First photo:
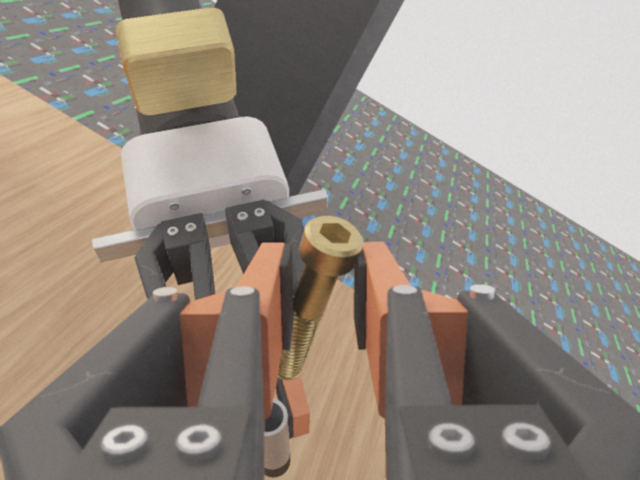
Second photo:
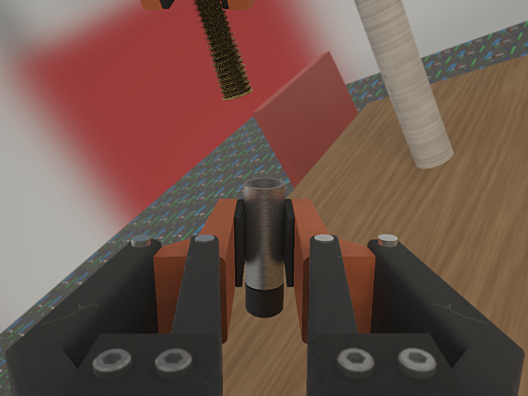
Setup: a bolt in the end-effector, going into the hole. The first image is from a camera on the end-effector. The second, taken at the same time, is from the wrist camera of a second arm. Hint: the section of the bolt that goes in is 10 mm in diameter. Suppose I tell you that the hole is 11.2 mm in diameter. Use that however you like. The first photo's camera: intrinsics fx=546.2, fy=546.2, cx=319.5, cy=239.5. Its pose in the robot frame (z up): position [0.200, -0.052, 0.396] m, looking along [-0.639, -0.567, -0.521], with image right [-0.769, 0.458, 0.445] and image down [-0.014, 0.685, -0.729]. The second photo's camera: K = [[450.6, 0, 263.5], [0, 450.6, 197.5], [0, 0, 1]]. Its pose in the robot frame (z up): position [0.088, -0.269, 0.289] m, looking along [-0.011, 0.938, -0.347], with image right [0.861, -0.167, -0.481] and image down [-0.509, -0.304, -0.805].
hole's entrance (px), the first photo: (267, 416)
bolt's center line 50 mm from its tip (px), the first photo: (327, 254)

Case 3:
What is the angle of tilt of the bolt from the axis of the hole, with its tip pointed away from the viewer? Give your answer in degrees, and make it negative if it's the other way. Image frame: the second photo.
5

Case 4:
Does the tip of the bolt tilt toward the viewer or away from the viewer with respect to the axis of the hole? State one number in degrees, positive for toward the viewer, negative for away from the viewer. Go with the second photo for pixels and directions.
-5
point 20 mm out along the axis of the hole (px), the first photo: (264, 392)
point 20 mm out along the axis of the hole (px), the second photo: (264, 122)

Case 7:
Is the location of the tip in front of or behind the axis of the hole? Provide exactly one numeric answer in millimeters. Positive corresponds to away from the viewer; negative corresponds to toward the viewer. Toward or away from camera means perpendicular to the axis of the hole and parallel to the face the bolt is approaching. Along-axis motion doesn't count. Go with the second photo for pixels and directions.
-1.7
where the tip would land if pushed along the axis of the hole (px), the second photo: (239, 184)
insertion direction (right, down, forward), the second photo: [0.00, 0.95, 0.31]
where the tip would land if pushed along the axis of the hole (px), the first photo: (288, 405)
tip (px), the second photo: (238, 95)

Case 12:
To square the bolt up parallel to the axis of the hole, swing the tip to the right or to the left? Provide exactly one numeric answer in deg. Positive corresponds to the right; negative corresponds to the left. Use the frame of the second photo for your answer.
-17
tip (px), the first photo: (285, 368)
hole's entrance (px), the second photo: (264, 183)

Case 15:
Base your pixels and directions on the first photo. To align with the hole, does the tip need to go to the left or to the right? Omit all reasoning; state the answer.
left

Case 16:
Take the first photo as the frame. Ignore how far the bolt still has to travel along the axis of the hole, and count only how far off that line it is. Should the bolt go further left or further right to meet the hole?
left
